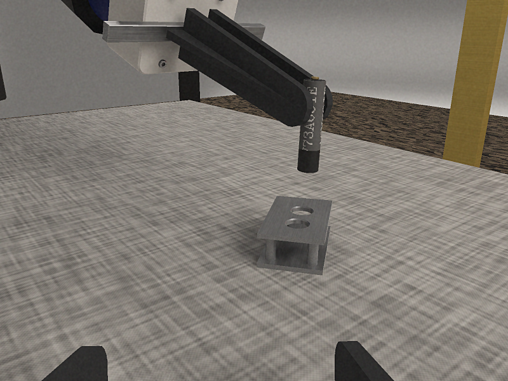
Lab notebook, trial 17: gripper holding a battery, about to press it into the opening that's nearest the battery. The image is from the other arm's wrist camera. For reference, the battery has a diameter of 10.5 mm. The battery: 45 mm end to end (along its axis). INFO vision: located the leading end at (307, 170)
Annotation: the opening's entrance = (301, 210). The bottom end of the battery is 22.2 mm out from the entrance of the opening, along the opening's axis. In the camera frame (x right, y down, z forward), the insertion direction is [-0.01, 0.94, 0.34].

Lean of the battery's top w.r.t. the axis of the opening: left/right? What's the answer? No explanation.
right
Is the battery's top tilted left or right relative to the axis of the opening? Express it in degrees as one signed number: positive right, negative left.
+2
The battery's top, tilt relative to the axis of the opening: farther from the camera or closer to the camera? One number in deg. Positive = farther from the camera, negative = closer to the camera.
+2
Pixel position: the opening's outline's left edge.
(291, 209)
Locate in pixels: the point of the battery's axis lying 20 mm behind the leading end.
(310, 130)
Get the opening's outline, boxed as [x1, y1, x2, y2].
[291, 206, 312, 214]
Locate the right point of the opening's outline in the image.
(312, 211)
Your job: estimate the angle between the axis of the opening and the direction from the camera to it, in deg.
68
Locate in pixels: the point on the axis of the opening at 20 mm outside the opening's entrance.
(303, 173)
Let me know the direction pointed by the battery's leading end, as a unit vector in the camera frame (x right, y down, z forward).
[-0.04, 0.95, 0.31]
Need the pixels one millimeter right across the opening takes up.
1.9
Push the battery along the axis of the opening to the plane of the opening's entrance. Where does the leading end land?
(305, 211)
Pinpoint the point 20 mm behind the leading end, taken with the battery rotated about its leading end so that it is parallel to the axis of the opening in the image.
(309, 130)
